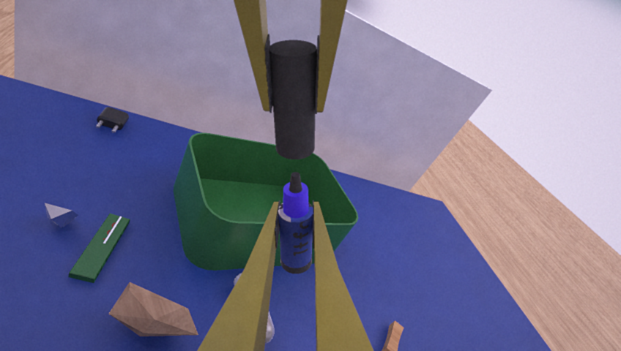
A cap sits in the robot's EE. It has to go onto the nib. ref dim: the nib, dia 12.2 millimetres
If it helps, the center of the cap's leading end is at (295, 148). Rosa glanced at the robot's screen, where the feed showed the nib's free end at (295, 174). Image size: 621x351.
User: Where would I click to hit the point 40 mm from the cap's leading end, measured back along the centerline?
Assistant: (292, 50)
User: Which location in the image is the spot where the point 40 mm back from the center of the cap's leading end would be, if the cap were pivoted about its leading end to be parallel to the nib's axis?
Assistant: (294, 48)
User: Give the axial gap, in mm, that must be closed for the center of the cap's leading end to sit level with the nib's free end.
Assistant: 13.5 mm
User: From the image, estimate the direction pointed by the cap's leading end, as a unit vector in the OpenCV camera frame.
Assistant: [-0.01, 0.77, 0.64]
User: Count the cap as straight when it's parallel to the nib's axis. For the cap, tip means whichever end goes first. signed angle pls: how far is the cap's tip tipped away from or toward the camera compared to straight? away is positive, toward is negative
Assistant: +2.8°
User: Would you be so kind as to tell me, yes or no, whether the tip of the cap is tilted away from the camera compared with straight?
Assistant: Yes
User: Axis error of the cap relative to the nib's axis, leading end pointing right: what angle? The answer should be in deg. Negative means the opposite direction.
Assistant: 0.7
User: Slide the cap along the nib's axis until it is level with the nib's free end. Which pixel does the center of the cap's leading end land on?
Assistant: (295, 174)
